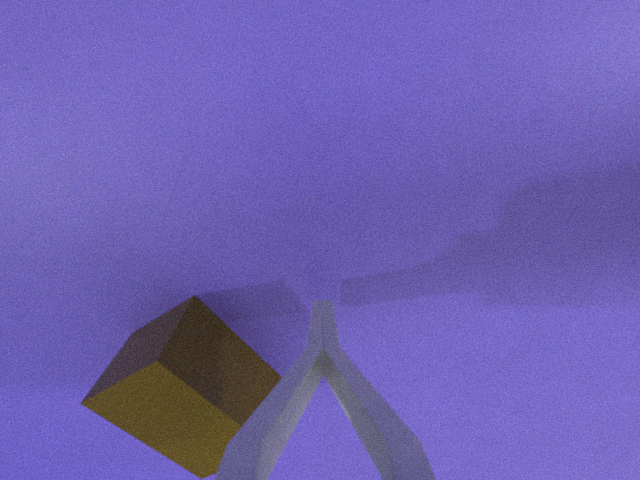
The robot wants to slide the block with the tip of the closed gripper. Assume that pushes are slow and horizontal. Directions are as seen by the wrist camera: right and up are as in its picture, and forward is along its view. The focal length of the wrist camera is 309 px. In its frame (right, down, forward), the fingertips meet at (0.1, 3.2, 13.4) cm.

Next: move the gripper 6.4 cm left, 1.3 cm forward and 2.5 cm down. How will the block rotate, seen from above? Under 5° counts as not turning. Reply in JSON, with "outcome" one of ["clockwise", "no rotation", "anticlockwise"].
{"outcome": "anticlockwise"}

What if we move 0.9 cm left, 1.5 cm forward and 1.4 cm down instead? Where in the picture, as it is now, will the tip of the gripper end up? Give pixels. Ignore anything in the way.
(303, 334)
